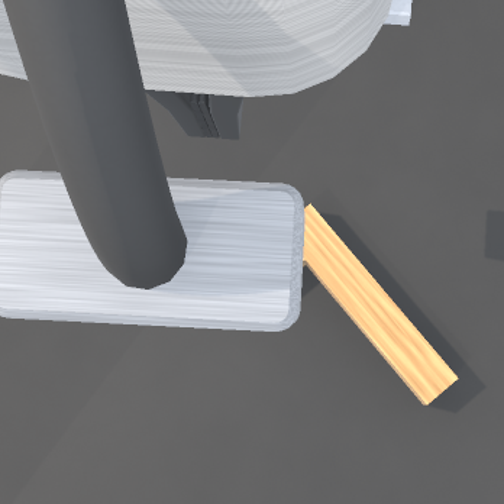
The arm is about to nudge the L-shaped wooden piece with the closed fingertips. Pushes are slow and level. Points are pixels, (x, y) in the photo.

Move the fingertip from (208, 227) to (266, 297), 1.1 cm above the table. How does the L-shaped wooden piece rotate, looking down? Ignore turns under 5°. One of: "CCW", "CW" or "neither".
CCW

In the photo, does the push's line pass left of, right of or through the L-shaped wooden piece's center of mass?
Left of it

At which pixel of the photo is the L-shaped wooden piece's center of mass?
(337, 295)

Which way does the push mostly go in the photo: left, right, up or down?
down
